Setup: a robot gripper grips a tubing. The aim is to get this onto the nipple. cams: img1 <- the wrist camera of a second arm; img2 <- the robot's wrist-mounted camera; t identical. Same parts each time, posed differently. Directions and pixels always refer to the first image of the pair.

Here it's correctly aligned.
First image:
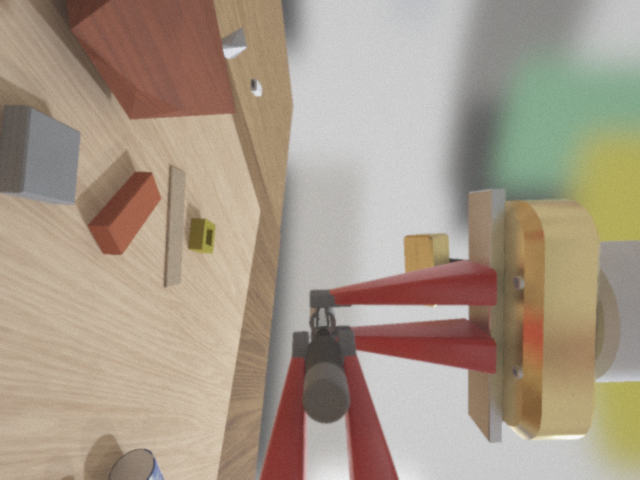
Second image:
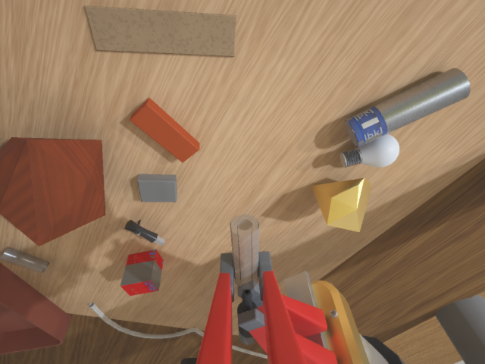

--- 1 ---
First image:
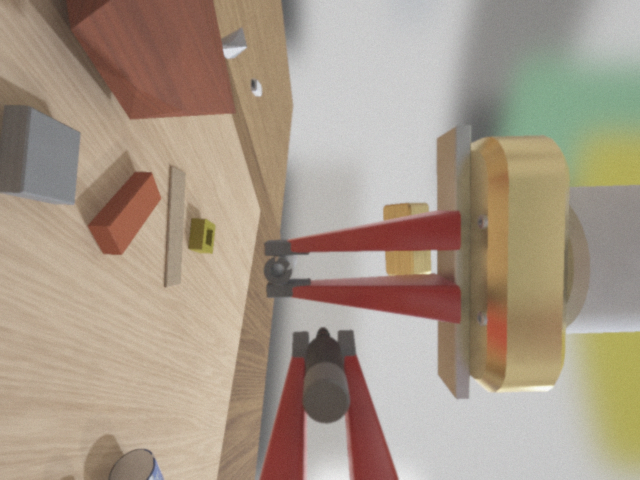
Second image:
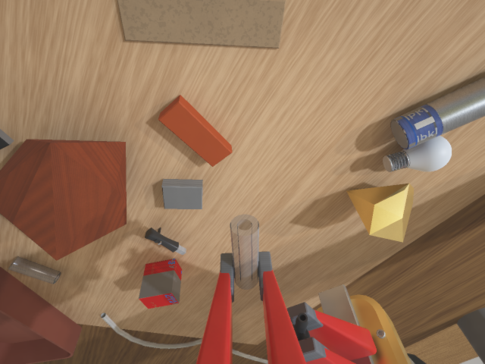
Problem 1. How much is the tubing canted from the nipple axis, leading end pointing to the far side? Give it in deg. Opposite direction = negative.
0
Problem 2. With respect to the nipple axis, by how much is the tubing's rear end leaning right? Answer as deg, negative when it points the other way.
0
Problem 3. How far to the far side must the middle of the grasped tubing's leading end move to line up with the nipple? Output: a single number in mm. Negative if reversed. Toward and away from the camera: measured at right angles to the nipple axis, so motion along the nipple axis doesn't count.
19
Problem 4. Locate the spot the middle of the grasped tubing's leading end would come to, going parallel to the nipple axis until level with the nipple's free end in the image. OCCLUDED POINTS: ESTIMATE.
(276, 272)
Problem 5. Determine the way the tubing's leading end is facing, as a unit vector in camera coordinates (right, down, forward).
[0.01, 0.08, -1.00]
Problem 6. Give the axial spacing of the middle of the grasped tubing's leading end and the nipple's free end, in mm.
4 mm

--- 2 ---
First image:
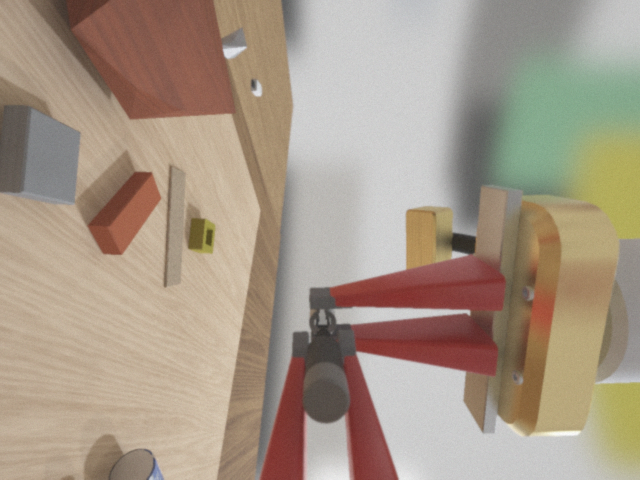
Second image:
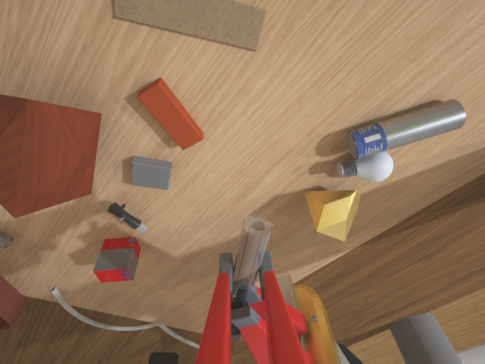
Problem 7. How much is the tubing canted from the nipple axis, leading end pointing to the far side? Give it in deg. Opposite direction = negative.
0
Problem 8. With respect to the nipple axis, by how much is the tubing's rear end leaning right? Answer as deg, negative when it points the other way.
0
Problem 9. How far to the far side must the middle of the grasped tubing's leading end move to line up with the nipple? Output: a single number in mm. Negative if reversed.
1
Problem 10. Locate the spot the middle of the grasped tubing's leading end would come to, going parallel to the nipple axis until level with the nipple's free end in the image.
(323, 329)
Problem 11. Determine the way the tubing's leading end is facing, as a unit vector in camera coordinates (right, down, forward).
[0.01, 0.07, -1.00]
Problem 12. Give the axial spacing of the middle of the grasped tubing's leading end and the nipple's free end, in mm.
8 mm

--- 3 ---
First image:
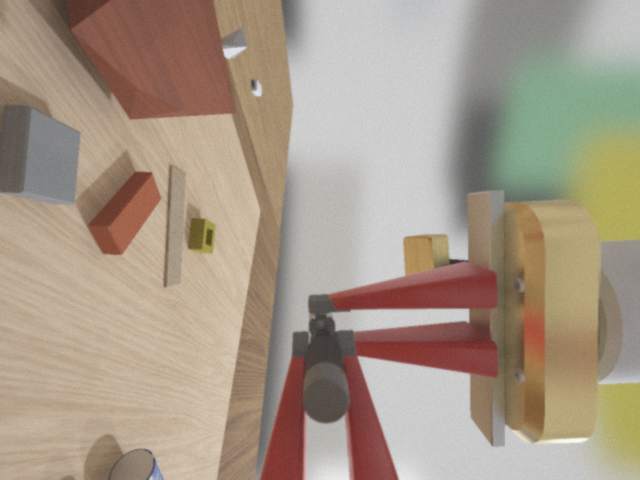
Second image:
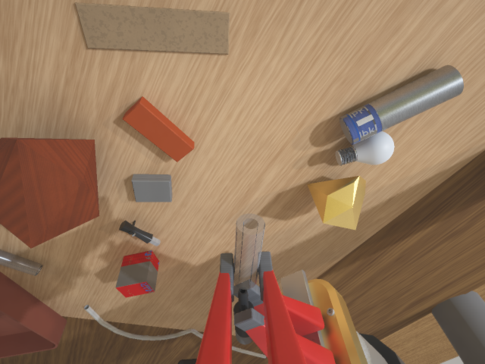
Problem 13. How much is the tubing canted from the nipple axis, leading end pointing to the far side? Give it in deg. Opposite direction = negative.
-5
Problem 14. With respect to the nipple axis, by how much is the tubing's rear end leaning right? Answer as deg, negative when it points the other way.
-1
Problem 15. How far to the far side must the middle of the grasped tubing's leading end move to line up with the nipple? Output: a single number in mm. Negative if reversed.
-1
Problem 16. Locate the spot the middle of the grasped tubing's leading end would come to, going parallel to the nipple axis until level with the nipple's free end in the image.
(322, 335)
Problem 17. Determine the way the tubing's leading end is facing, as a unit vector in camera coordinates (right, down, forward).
[0.02, -0.01, -1.00]
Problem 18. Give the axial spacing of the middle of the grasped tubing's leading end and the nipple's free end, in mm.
9 mm

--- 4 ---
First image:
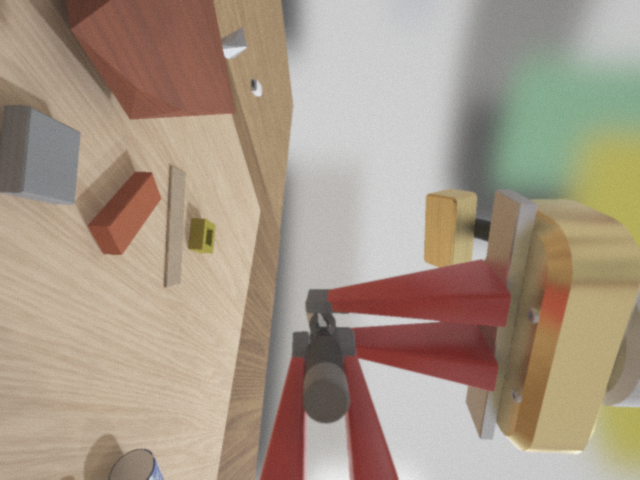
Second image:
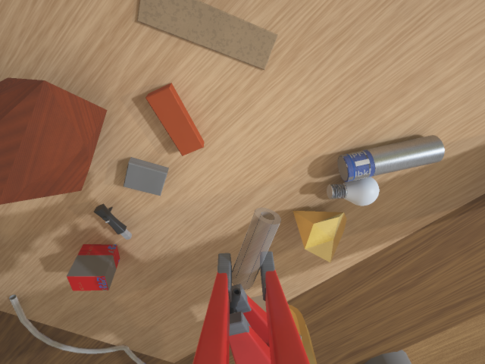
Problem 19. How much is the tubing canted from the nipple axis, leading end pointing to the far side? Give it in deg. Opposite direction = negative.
-2
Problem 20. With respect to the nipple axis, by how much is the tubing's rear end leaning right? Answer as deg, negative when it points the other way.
-5
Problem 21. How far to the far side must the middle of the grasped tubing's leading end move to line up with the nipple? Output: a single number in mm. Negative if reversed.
0
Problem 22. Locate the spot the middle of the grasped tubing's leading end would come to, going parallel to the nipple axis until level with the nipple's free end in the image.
(322, 332)
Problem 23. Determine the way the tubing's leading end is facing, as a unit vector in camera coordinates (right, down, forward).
[0.09, 0.03, -1.00]
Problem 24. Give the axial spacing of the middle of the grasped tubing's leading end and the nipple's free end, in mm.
9 mm
